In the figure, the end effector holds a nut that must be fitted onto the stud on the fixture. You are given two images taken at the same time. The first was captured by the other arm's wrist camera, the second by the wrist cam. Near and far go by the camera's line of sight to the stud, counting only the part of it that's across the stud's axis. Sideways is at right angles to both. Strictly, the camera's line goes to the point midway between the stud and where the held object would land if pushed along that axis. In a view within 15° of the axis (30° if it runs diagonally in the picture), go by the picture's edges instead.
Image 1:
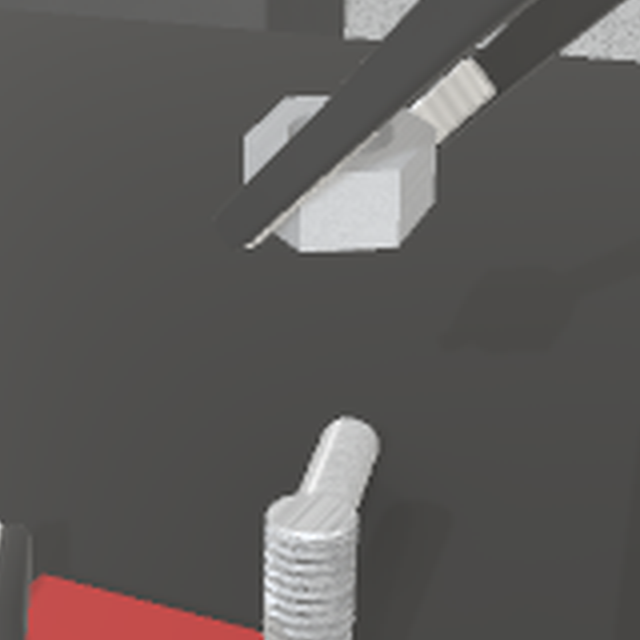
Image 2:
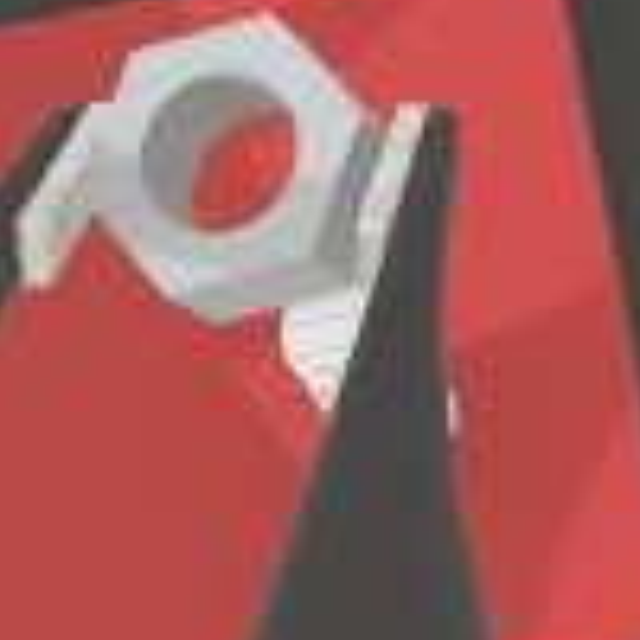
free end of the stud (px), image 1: [312, 513]
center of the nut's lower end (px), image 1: [339, 210]
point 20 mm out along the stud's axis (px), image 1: [318, 338]
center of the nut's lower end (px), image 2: [268, 188]
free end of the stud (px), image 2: [343, 325]
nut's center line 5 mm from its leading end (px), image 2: [239, 167]
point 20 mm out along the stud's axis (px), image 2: [292, 240]
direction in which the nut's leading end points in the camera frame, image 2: [0.20, 0.33, 0.92]
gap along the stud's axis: 0.0336 m
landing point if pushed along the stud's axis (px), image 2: [357, 339]
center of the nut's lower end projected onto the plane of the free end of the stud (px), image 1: [326, 512]
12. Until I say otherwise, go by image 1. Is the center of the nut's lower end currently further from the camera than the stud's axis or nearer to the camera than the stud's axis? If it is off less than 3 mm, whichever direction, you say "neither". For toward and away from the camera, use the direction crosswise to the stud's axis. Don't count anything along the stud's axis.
neither
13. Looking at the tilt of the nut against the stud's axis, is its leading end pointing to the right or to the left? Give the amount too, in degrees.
right, 1°
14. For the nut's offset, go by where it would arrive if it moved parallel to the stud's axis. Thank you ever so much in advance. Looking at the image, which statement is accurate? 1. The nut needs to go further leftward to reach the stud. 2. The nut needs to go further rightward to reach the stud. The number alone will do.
1
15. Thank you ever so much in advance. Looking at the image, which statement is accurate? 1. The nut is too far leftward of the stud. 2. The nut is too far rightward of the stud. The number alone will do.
2
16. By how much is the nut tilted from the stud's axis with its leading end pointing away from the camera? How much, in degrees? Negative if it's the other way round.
10
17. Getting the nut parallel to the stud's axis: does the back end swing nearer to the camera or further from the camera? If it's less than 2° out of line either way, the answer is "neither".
further
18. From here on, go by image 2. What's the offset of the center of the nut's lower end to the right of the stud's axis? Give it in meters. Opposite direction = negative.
0.0003
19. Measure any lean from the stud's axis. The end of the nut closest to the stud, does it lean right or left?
It leans right.
